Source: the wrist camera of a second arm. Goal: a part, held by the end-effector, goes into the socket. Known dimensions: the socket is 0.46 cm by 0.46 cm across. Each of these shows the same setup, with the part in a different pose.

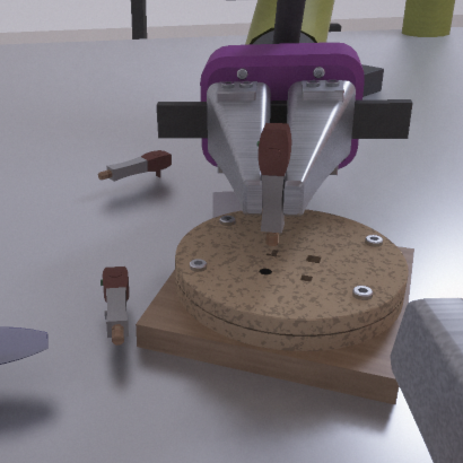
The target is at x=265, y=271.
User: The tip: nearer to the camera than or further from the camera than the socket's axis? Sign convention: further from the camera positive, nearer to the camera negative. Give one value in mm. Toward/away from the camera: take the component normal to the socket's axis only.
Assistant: 10.1
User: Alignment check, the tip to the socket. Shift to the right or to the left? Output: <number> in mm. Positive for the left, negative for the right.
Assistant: 1.8
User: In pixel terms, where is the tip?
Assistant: x=272, y=243

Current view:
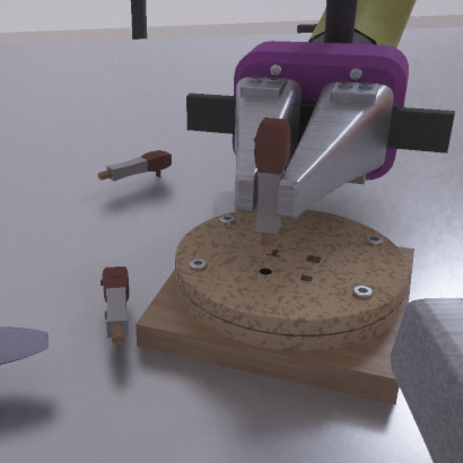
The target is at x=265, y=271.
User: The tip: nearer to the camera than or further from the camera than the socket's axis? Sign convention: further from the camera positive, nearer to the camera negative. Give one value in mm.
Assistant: 0.0
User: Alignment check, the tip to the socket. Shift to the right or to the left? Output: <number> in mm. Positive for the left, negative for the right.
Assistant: 0.0
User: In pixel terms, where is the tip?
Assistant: x=267, y=245

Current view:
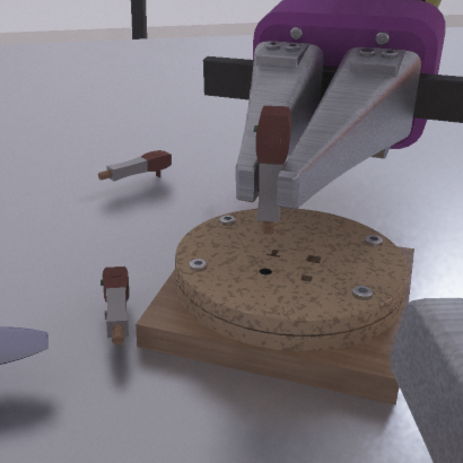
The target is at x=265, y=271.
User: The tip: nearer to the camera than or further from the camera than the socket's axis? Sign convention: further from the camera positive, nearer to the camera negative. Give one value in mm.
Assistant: -3.8
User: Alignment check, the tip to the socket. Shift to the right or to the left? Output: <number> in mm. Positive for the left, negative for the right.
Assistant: -0.1
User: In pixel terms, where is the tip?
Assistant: x=267, y=230

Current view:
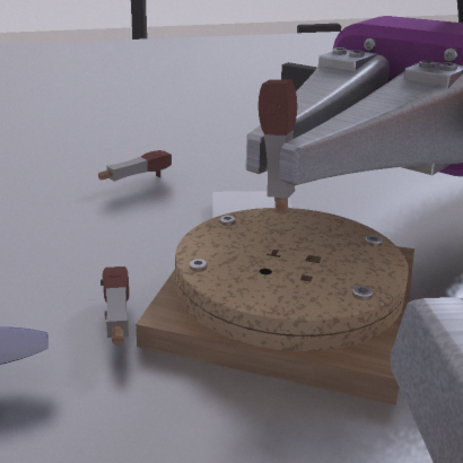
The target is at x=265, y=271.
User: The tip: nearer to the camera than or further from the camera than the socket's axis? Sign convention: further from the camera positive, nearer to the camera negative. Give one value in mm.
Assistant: 4.0
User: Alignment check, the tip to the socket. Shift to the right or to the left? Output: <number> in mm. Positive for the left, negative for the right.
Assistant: 4.4
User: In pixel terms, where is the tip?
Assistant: x=281, y=211

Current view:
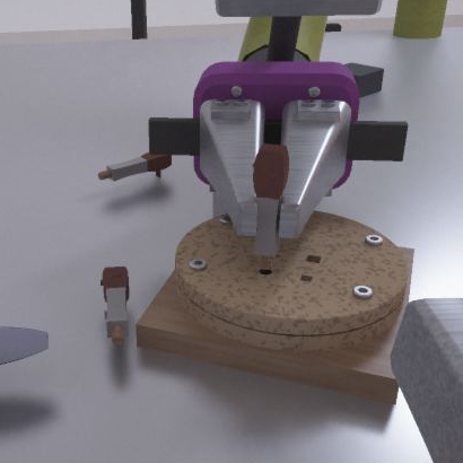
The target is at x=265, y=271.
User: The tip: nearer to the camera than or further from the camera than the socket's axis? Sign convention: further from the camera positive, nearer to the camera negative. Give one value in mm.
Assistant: 0.0
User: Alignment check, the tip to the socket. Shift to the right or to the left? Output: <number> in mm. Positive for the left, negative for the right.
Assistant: 0.0
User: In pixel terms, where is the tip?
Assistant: x=265, y=266

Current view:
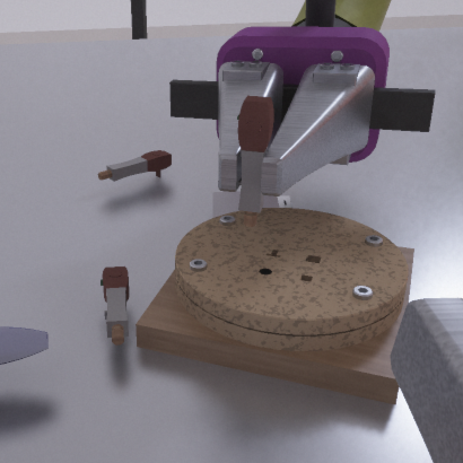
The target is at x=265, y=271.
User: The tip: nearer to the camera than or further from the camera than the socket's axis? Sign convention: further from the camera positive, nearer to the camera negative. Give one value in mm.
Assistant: 3.1
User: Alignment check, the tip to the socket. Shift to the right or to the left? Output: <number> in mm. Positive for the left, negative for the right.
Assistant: -6.4
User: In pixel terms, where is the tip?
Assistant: x=249, y=224

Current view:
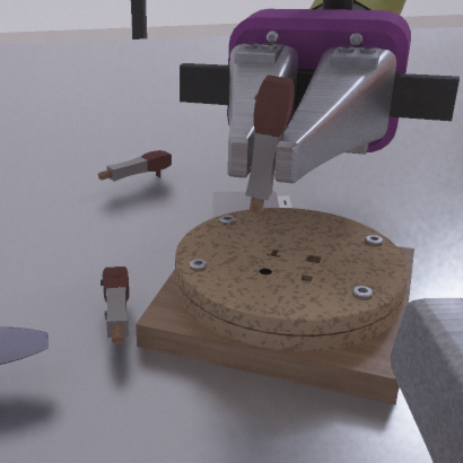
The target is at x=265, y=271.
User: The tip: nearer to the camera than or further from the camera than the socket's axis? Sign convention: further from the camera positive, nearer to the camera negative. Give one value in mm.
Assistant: -5.5
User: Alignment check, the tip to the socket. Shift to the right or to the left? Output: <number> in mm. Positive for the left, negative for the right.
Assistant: -4.5
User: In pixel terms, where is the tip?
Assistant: x=255, y=211

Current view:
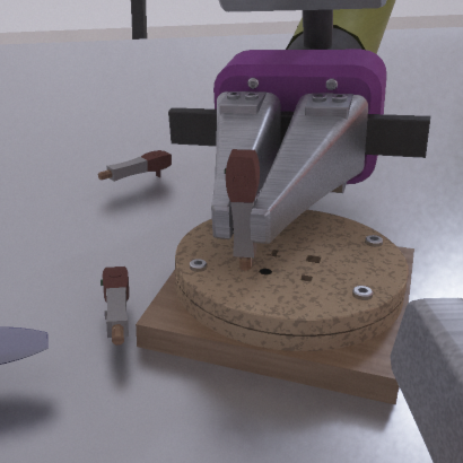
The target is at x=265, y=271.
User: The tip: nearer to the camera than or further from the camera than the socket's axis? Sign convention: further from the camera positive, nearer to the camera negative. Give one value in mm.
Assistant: 1.8
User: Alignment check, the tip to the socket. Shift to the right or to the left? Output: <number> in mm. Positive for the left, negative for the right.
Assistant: -7.3
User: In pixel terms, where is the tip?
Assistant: x=245, y=267
